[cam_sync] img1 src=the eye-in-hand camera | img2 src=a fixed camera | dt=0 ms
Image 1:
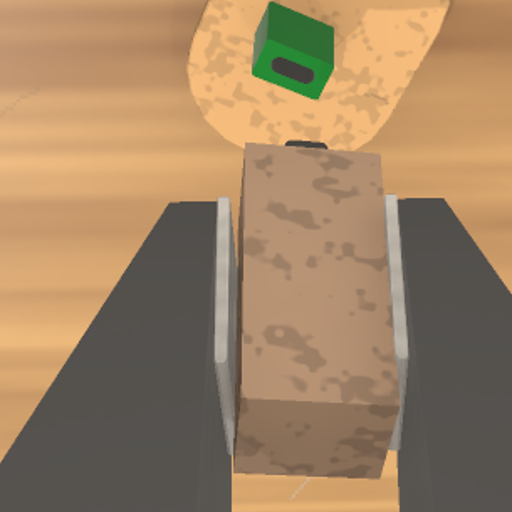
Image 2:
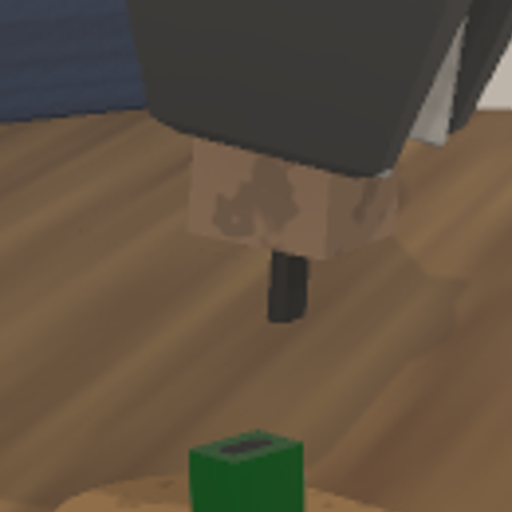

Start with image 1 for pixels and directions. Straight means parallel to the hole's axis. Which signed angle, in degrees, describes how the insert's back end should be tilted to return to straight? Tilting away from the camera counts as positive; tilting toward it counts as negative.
-5°
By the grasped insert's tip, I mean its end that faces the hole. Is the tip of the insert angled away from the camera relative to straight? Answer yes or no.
no
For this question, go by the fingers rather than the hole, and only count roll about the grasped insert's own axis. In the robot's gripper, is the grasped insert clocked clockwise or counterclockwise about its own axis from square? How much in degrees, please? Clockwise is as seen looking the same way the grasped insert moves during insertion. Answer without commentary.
Clockwise, 7 degrees
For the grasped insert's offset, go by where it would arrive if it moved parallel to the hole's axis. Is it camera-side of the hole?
No.
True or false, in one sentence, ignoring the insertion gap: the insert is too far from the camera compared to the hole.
True, it is too far from the camera.
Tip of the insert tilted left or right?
Left
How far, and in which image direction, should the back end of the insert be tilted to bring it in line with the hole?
2° to the left
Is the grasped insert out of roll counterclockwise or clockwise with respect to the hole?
Counterclockwise
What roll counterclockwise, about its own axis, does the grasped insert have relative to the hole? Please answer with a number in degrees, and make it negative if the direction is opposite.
17
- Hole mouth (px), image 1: (292, 70)
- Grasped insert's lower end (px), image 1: (306, 146)
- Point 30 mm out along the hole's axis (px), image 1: (283, 289)
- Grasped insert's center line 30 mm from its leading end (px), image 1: (313, 412)
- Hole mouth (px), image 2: (246, 446)
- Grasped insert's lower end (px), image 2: (286, 317)
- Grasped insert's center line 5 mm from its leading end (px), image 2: (291, 241)
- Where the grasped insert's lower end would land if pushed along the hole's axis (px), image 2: (289, 445)
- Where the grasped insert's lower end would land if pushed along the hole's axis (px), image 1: (307, 93)
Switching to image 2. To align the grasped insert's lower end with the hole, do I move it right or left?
Left
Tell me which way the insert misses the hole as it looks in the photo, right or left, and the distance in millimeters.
Right, 2.8 millimeters
